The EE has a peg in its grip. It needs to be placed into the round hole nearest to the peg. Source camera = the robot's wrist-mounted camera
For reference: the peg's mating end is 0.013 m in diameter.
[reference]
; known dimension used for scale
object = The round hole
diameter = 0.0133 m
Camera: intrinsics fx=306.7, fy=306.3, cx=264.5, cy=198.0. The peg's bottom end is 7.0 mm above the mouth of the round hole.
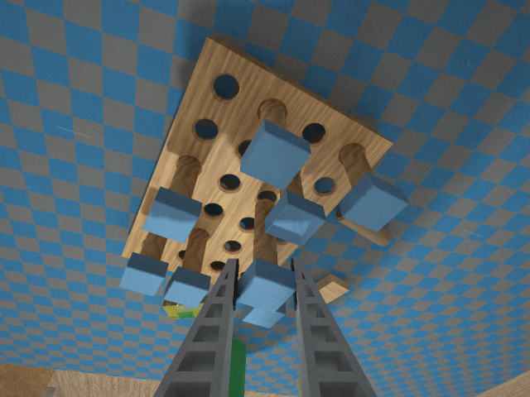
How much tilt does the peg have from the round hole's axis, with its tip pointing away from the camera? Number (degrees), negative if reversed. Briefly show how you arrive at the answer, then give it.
Tip at [265, 205]
50 mm back along its center line: [265, 266]
If it were straight, that would be at [265, 268]
The difference has a component of 2.4 px toward the camera
At about 1.22 px/mm, that's 2.4 / 1.22 = 2.0 mm
Its rear end leans asin(2.0 / 50) = 2° that way, so its tip points away from the camera
Answer: 2
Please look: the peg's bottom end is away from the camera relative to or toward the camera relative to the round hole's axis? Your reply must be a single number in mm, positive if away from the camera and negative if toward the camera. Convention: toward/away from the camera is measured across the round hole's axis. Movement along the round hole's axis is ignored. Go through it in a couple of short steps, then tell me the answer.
Tip at [265, 205], round hole at [267, 199]
Gap along the axis ≈ 7.0 mm
Pushed straight in, it lands at [265, 198]
Its miss has a component of 0.9 px toward the camera
Scale that way ≈ 1.16 px/mm
Offset = 0.9 / 1.16 = 0.8 mm
Answer: -0.8
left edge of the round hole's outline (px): [257, 199]
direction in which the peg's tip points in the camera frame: [0.00, -0.60, 0.80]
